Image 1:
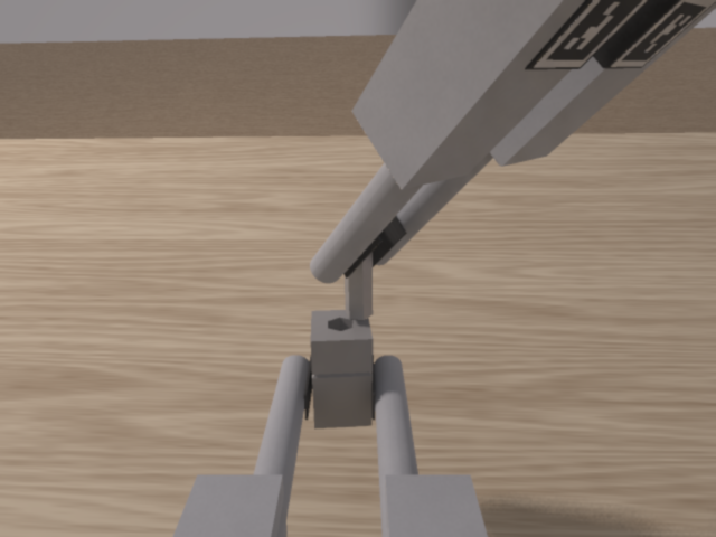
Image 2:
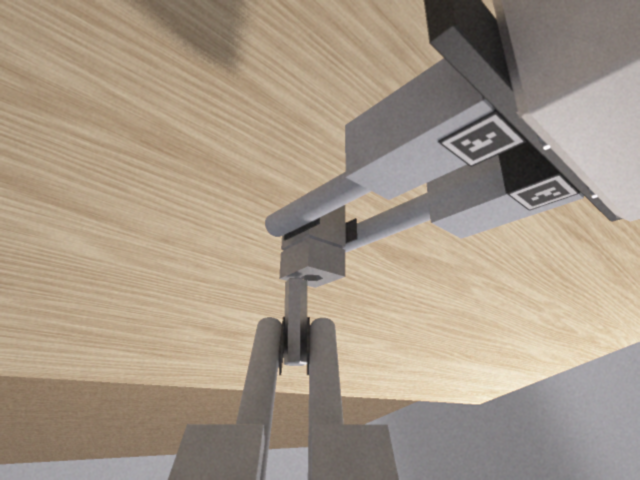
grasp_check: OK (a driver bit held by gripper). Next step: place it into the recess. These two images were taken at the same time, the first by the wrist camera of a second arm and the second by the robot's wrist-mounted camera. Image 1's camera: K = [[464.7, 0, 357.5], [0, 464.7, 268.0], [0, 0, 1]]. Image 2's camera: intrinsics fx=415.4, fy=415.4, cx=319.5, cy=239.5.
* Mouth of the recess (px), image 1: (340, 324)
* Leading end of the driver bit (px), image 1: (359, 314)
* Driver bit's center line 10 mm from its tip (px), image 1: (358, 288)
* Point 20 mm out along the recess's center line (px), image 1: (339, 269)
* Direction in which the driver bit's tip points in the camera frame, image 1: [0.02, 0.91, 0.41]
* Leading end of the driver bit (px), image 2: (296, 280)
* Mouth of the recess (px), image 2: (311, 277)
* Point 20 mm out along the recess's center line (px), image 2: (310, 323)
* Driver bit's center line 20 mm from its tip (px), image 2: (295, 327)
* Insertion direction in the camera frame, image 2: [0.02, -0.92, 0.40]
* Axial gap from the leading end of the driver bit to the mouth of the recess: 2 mm
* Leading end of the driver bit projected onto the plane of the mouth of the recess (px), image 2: (296, 276)
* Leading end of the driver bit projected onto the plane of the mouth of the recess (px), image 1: (359, 320)
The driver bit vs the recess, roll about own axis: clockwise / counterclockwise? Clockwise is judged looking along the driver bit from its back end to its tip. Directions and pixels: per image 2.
Counterclockwise
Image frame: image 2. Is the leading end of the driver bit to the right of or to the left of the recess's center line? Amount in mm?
7 mm left
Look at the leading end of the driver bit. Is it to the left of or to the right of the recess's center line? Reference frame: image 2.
Left
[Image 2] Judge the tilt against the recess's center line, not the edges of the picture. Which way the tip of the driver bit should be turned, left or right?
It should be turned to the right.
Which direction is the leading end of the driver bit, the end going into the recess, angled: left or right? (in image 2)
left
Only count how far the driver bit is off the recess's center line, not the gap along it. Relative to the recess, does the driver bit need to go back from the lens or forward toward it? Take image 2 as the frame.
Back from the lens, 2 mm.
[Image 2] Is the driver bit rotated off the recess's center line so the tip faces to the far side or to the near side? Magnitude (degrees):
1° to the far side
